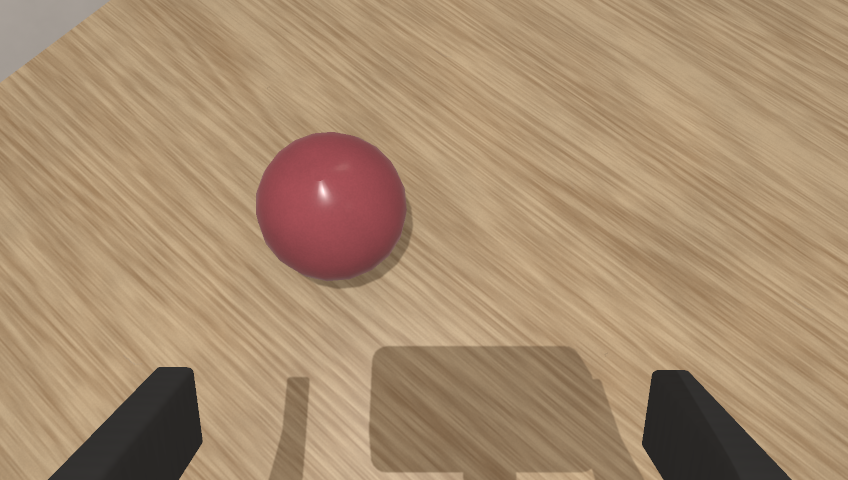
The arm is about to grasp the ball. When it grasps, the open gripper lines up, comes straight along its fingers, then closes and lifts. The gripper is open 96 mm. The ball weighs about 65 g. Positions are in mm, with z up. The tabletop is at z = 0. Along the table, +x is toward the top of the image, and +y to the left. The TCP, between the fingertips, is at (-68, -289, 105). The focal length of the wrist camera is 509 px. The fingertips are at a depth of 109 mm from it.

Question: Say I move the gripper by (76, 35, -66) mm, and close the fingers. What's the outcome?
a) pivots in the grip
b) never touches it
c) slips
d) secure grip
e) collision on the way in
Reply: d
